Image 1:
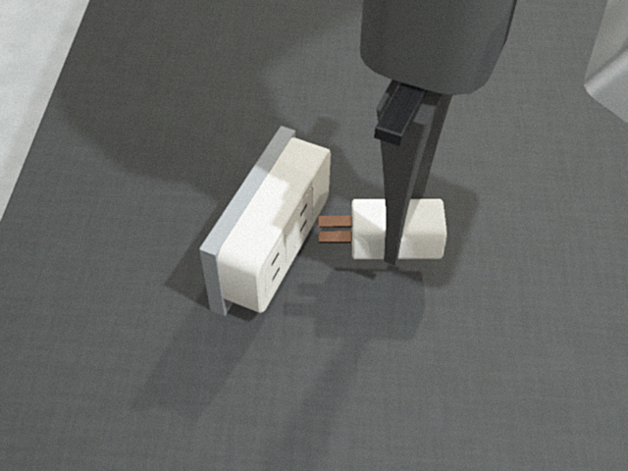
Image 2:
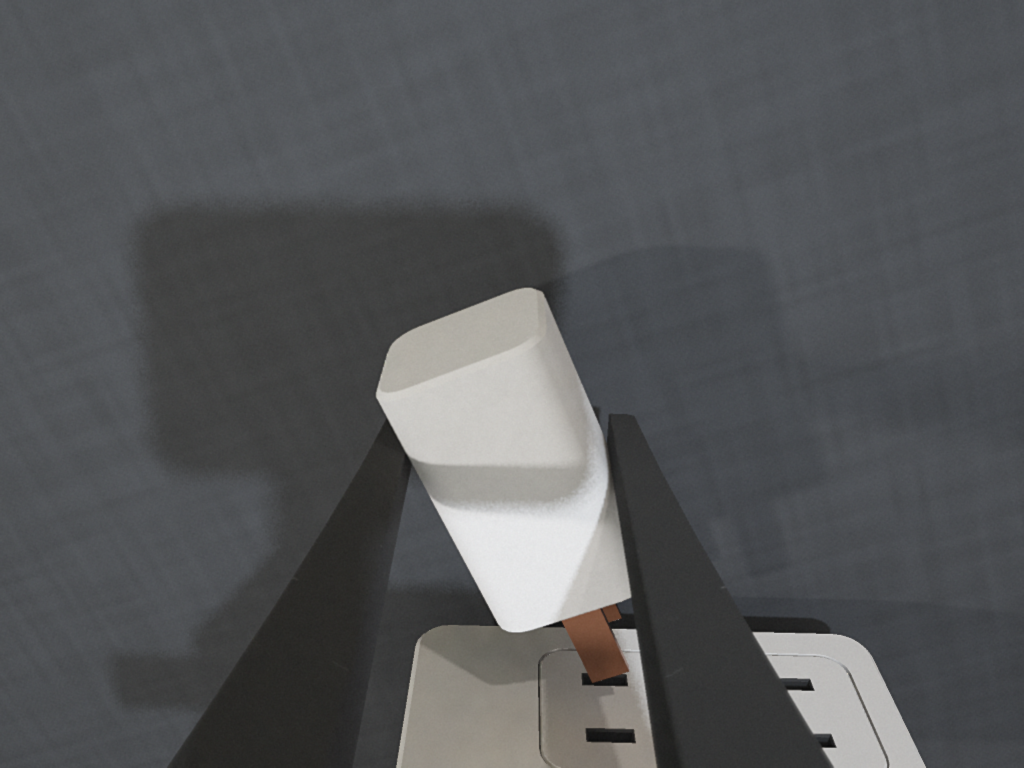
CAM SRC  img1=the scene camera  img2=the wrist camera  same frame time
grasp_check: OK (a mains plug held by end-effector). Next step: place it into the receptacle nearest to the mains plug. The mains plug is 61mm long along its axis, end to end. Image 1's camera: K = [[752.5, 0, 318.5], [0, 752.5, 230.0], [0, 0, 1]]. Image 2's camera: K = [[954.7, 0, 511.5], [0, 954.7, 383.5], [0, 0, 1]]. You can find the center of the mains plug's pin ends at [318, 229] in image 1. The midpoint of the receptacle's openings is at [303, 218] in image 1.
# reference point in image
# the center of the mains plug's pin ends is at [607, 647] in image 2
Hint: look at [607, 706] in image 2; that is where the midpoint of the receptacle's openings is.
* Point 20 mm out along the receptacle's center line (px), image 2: [615, 608]
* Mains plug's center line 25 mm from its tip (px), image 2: [553, 533]
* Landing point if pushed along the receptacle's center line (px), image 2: [605, 685]
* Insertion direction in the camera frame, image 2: [-0.02, 0.91, 0.42]
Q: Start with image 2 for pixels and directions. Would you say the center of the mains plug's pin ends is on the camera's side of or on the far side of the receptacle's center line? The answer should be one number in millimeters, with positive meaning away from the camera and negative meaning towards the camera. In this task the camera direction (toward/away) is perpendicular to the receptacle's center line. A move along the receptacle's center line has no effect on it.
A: 5.0
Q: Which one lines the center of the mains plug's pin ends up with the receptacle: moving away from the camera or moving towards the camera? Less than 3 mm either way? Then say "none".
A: Towards
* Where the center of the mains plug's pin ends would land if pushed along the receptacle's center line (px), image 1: [303, 224]
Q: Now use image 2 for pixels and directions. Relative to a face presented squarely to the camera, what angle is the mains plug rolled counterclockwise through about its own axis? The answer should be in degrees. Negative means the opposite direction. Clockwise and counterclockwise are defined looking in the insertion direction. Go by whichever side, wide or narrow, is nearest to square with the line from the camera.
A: -13
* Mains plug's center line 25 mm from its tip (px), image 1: [368, 229]
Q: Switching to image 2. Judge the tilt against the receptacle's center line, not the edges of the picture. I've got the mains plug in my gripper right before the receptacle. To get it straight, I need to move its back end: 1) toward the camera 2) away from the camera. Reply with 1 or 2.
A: 2
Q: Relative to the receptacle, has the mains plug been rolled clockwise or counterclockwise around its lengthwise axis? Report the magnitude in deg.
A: 0 degrees
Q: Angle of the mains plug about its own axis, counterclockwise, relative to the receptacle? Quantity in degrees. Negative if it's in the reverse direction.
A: 0
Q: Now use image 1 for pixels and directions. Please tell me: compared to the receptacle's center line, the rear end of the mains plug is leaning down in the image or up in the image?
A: Up
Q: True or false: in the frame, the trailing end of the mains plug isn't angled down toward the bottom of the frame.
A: True
